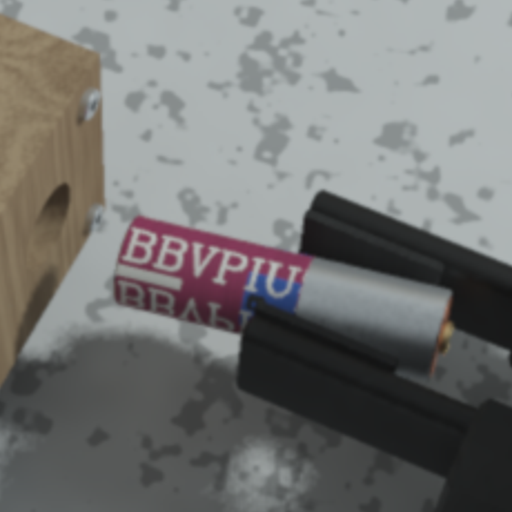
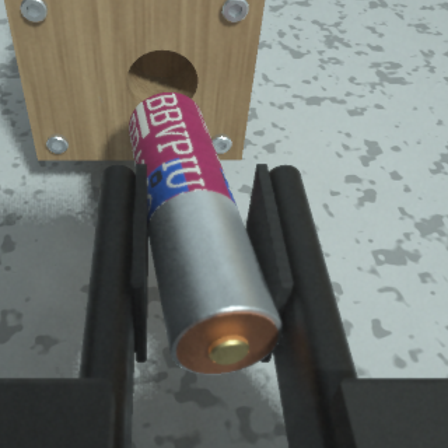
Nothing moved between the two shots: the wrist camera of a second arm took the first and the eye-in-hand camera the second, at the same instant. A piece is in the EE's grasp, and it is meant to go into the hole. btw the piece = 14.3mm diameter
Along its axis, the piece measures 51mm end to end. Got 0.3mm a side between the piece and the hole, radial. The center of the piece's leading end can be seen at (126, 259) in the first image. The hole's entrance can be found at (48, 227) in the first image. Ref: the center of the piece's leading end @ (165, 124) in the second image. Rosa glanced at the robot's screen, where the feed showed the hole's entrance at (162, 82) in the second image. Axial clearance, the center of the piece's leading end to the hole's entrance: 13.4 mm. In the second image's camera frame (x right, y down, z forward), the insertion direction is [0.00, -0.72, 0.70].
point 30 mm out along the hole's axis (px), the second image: (163, 179)
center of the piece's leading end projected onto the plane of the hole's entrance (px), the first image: (50, 227)
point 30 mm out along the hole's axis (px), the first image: (221, 300)
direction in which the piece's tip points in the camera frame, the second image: [-0.14, -0.67, 0.73]
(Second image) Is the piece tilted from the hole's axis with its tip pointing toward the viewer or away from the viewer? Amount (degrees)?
away, 3°
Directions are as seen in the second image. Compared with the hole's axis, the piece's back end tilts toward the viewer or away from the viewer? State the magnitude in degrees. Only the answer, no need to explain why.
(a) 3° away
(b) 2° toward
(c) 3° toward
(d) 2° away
c
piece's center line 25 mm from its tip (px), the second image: (189, 210)
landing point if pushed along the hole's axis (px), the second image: (164, 85)
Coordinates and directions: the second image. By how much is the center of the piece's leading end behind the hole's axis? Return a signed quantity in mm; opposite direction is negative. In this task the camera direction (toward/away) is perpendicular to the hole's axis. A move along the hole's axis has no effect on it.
0.7
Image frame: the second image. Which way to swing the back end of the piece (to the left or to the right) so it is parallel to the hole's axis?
left
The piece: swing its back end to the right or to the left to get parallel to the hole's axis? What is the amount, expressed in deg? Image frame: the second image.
left, 8°
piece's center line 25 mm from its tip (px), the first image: (281, 297)
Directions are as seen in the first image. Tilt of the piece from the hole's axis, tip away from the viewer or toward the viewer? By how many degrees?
toward, 1°
